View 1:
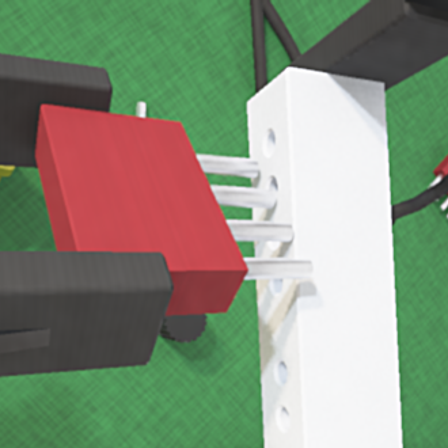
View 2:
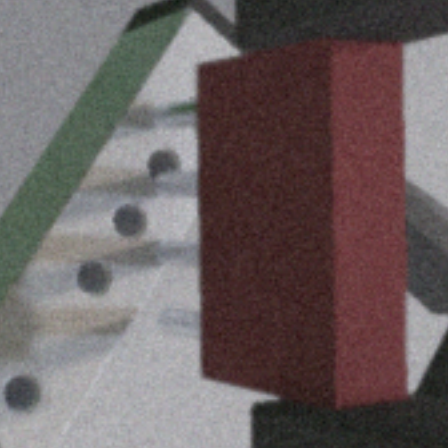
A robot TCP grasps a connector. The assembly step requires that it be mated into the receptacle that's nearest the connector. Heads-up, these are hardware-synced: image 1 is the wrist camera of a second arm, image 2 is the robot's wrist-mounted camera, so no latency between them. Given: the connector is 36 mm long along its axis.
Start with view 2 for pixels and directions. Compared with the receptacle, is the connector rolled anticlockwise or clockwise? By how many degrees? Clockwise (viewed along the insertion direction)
37 degrees anticlockwise

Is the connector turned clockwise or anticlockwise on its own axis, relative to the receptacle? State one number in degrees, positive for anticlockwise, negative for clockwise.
37

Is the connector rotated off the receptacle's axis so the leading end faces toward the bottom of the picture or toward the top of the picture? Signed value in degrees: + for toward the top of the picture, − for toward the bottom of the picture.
2

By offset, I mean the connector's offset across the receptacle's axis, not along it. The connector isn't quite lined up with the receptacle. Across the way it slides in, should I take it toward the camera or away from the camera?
toward

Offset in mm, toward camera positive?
-2 mm

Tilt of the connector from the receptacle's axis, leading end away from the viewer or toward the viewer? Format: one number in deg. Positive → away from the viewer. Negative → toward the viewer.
-3
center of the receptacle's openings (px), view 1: (272, 212)
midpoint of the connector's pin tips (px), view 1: (279, 215)
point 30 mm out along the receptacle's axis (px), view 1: (95, 205)
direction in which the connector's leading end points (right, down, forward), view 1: [0.87, -0.05, 0.48]
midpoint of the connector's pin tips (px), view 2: (166, 218)
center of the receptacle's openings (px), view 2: (146, 193)
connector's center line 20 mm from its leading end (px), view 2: (266, 221)
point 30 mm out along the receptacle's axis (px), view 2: (291, 178)
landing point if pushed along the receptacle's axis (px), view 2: (163, 218)
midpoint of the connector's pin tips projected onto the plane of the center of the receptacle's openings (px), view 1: (283, 215)

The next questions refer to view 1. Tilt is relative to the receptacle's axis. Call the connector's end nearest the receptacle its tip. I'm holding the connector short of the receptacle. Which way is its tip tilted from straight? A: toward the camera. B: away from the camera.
B
